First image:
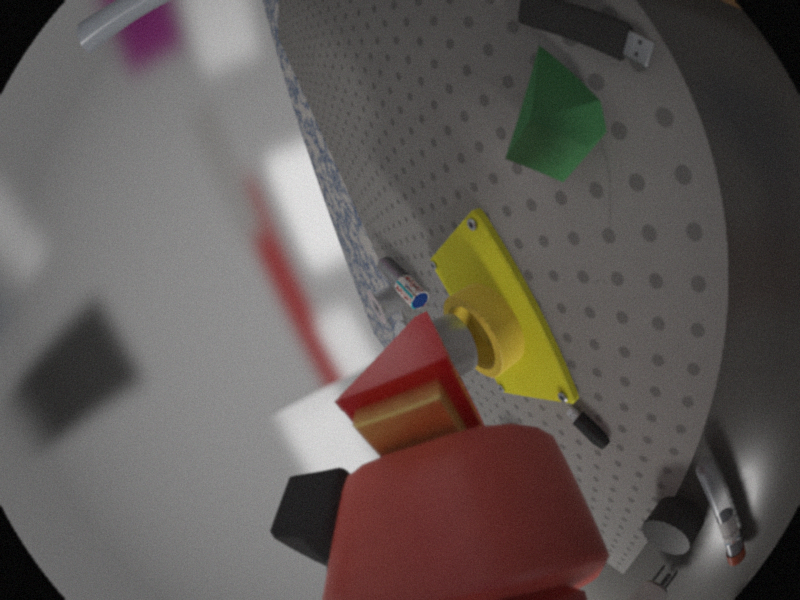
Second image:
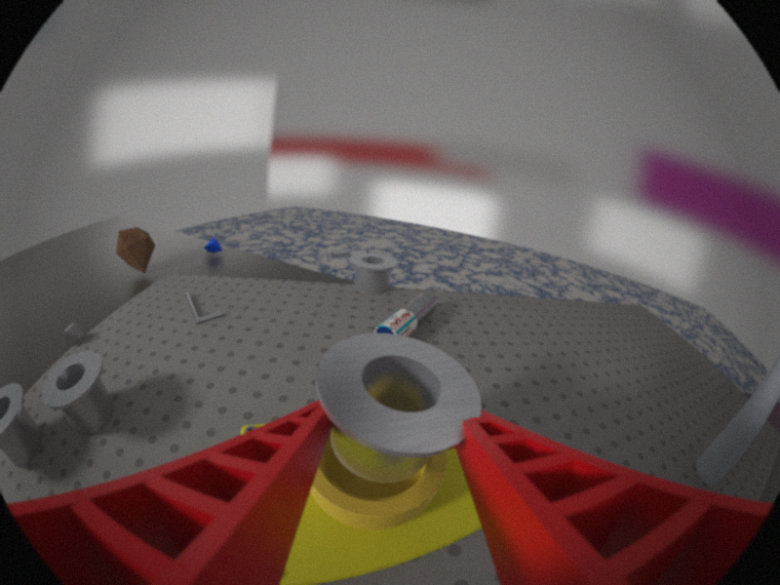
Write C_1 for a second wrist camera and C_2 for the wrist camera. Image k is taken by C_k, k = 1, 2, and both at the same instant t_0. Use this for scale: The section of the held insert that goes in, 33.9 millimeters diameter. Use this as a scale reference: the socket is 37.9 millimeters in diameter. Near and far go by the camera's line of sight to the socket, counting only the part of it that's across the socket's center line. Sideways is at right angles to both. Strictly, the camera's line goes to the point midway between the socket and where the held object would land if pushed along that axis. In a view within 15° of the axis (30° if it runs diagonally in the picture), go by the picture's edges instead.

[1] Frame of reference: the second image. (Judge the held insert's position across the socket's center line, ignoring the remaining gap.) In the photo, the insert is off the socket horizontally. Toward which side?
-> The right side
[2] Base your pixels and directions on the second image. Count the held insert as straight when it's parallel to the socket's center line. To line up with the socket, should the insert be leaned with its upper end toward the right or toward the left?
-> Its upper end should be leaned toward the left.
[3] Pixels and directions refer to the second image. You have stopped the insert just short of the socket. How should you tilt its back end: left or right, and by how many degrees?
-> Left, 8°
